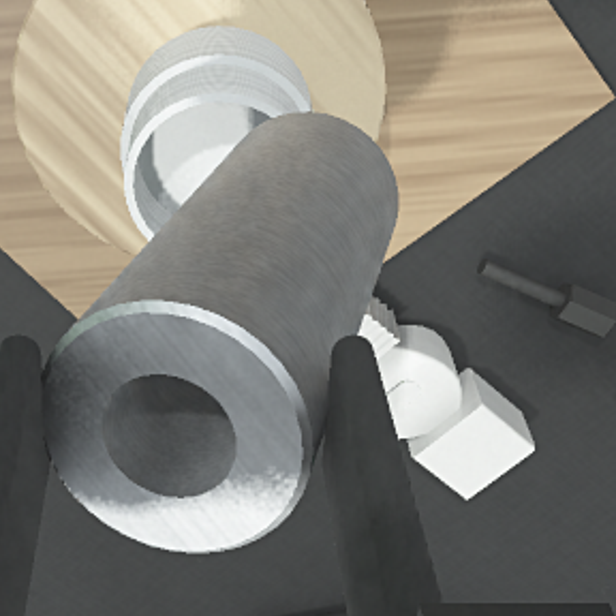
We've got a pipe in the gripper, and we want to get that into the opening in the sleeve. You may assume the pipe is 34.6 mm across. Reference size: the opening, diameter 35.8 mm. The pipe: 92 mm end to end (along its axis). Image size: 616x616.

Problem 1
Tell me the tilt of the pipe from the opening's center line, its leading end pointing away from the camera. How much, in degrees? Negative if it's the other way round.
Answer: 8
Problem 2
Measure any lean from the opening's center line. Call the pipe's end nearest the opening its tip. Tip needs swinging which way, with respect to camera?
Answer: Toward the camera.
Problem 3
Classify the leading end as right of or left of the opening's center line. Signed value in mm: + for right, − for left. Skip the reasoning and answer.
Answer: 17.1
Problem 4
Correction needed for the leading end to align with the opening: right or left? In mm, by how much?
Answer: left, 17.1 mm
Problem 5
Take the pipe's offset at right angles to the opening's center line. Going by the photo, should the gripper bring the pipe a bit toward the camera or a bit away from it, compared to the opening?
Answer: A bit away from the camera, 2.3 mm.
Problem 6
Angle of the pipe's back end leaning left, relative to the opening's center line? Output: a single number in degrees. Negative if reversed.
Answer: 14
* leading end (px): (307, 201)
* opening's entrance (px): (219, 185)
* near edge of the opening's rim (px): (210, 102)
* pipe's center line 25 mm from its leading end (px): (281, 246)
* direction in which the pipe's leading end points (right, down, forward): [0.28, -0.43, 0.86]
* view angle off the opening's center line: 24°
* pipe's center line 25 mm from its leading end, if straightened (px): (317, 264)
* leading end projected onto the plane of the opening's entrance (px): (301, 166)
